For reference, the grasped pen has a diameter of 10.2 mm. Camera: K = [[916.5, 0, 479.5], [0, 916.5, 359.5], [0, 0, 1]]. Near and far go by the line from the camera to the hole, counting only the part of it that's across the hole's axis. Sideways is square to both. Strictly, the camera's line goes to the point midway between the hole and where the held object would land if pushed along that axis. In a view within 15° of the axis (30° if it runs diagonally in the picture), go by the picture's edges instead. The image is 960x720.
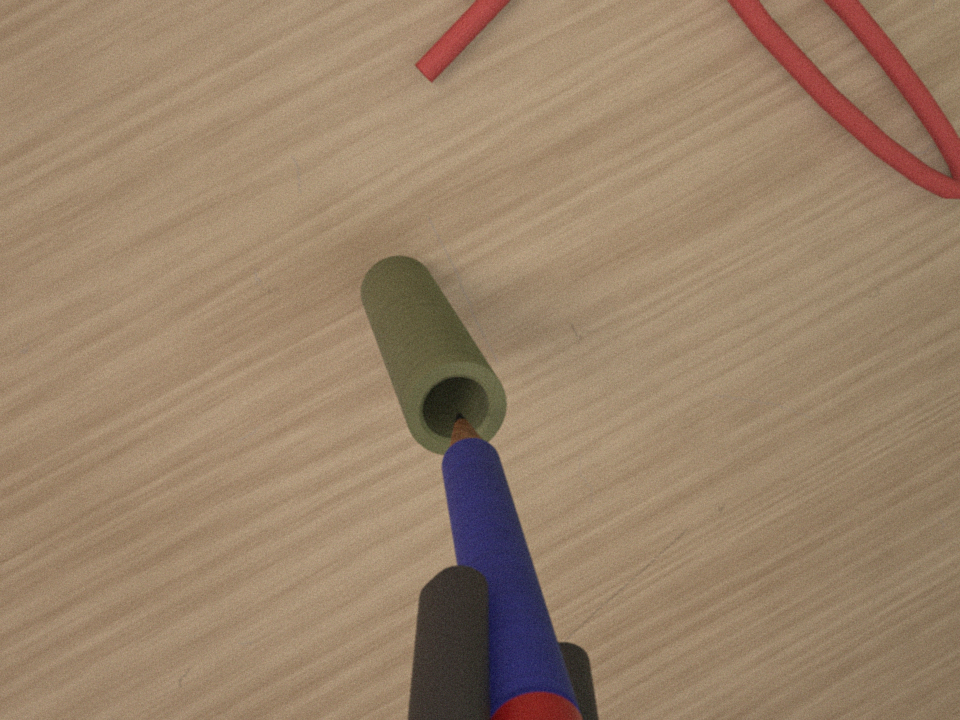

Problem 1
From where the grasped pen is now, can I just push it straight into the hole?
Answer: Not yet. Tilt the grasped pen's tail end 4.8° to the right and 7.1° further from the camera, pivoting on its leading end. Then slide it straight in.
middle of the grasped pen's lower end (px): [459, 415]
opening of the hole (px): [456, 409]
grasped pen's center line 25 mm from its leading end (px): [471, 467]
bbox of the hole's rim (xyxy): [423, 378, 489, 440]
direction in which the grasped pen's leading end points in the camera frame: [-0.11, -0.30, 0.95]
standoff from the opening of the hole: 2.3 mm
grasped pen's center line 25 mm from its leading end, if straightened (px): [489, 476]
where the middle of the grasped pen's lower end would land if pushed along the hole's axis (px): [456, 410]
